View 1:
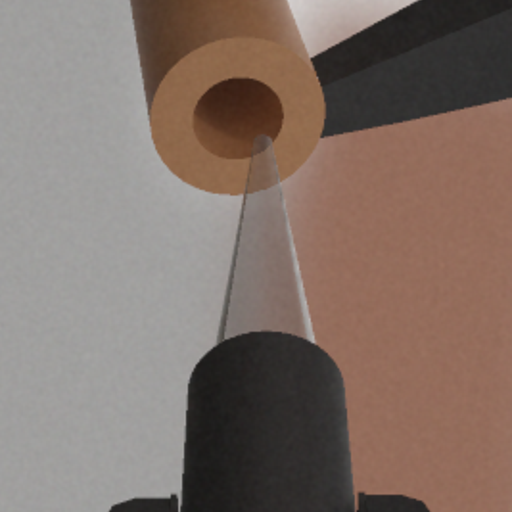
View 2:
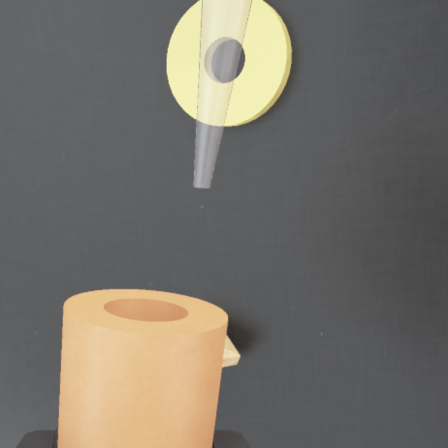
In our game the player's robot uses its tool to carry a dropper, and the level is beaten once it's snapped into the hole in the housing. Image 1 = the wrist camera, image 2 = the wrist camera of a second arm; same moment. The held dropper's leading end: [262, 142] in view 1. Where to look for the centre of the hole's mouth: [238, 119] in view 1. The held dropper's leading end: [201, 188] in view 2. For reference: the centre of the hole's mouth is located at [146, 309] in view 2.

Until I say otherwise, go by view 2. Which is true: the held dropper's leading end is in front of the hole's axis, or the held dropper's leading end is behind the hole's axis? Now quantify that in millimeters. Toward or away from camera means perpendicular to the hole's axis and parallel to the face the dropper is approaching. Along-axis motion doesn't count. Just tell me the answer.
In front, 1.9 mm
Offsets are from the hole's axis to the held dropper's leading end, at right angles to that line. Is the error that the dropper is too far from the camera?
No
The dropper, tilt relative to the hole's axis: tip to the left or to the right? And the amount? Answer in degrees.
Left, 2.0°
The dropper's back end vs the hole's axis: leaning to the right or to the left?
Right
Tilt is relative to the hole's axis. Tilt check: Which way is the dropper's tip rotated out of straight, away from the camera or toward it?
The tip is rotated 7.6° toward the camera.
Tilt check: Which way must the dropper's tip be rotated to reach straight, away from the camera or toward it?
The tip must be rotated 7.6° away from the camera.
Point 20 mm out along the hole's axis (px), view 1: [256, 188]
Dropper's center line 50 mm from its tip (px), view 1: [265, 371]
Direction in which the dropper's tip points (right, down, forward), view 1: [0.00, -0.59, 0.81]
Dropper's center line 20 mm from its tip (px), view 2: [221, 43]
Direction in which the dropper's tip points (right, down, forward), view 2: [-0.12, 0.97, 0.21]
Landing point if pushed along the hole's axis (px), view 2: [187, 316]
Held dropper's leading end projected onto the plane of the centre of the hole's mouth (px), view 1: [243, 76]
